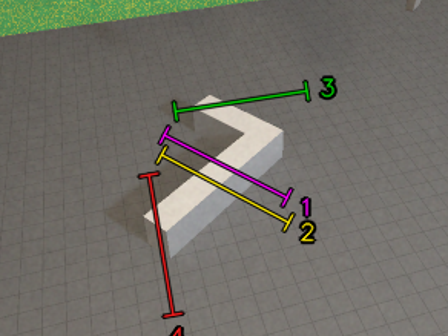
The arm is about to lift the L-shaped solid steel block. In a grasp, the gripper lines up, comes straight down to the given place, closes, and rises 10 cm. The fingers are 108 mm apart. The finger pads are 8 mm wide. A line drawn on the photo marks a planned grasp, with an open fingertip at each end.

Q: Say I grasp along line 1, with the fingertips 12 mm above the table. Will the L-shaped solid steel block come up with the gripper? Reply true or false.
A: true
